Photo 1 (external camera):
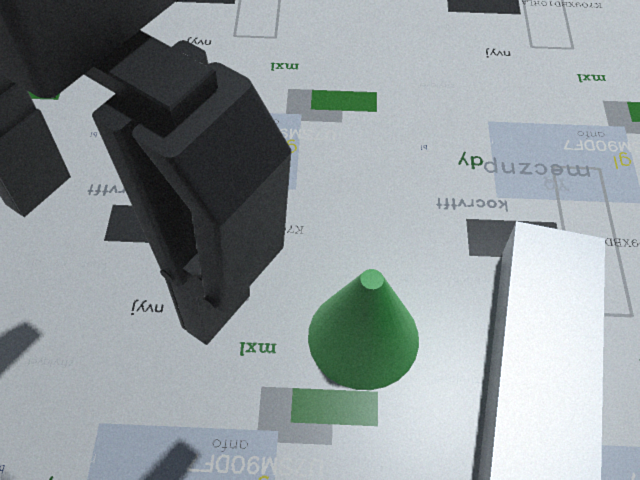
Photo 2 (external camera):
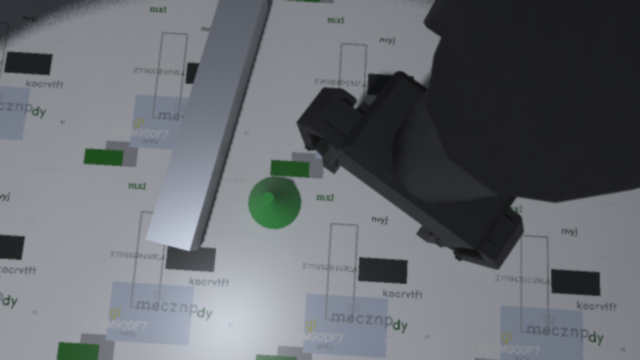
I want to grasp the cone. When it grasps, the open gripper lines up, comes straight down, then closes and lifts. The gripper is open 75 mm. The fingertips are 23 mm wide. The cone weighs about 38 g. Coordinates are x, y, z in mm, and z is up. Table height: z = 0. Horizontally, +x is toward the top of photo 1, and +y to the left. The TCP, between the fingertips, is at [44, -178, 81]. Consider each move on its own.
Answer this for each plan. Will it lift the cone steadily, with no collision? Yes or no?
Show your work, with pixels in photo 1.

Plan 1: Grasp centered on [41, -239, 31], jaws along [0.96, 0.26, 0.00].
Open fingertips: [277, 246] and [323, 405]
Their height above the table: 31 mm
Way in: clear.
Between the pads: nothing. They close 5 mm to the side of it.
Answer: No

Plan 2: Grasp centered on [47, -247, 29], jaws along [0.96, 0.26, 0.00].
Open fingertips: [295, 237] and [342, 393]
Their height above the table: 29 mm
Way in: clear.
The fingers overlap it by 12 mm from their tips.
They meet a corner or a slope.
That's too steep for friction to hold.
Answer: No

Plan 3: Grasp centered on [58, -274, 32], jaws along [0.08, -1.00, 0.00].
Open fingertips: [292, 288] and [468, 276]
Their height above the table: 32 mm
Way in: clear.
The fingers overlap it by 21 mm from their tips.
Width at the pads: 24 mm
Once gripped, the pads press on it about 20° from head-on.
Weight: about 38 g
Center of mass: [365, 321], 5 mm horizontally from the middle of where it's gripped
The pads can hold that.
Answer: Yes
